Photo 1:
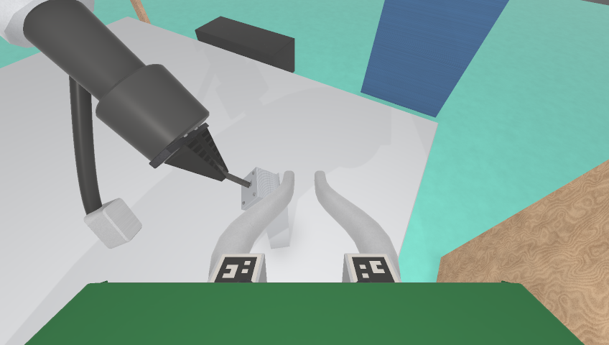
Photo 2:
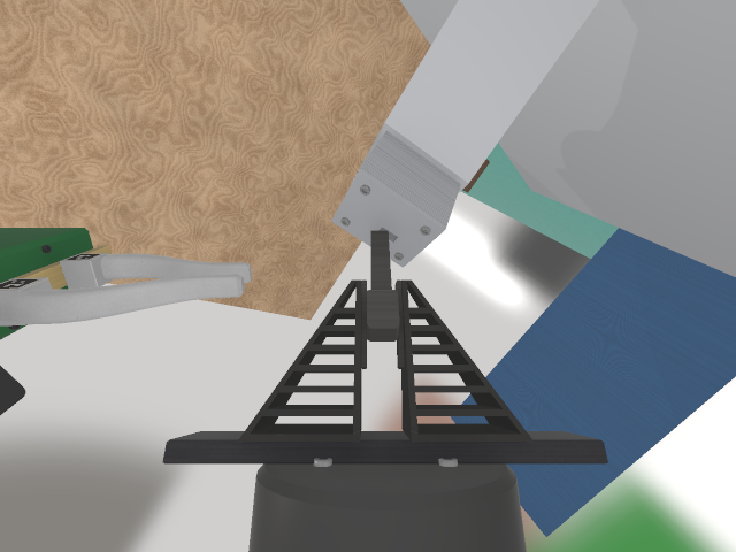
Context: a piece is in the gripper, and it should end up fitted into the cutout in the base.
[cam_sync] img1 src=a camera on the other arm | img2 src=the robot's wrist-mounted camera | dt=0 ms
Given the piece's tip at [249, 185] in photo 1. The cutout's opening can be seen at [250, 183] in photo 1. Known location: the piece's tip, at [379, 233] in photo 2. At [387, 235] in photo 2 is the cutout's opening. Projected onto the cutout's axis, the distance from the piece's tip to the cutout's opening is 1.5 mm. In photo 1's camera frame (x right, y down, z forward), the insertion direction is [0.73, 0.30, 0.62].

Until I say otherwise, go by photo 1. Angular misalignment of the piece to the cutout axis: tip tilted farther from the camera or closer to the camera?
Closer
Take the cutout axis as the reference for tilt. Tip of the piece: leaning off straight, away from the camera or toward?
Toward
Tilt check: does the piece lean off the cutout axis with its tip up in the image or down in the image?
Down
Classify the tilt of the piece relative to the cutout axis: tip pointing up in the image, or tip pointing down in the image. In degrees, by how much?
Down, 6°
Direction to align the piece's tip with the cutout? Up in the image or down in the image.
Up
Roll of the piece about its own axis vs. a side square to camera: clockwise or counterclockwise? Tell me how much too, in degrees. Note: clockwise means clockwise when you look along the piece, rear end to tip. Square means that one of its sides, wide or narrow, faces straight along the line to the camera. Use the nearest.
Hard to tell from this view: probably between 82° clockwise and 12° clockwise. A closer look or another angle would help.
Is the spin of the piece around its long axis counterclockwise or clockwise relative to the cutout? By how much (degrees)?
Counterclockwise, 27°
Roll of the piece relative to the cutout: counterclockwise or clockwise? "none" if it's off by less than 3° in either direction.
Counterclockwise
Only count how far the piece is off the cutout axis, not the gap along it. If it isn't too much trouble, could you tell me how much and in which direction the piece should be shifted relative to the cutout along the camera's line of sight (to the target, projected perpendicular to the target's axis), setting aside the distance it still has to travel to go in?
2.4 mm away from the camera
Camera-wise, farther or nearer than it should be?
Nearer
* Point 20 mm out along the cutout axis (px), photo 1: [234, 178]
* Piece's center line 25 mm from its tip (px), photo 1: [228, 176]
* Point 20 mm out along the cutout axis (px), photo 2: [370, 270]
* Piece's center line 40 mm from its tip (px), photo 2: [382, 314]
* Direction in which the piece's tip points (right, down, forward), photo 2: [0.00, -0.77, 0.64]
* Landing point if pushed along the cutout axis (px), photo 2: [380, 231]
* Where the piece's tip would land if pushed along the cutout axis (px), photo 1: [250, 185]
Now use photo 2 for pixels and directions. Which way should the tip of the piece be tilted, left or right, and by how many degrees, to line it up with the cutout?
Right, 19 degrees
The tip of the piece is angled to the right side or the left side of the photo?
It is angled to the left side.
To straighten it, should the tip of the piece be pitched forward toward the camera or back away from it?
The tip should be pitched forward toward the camera.
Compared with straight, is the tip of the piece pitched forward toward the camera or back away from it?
The tip is pitched back away from the camera.
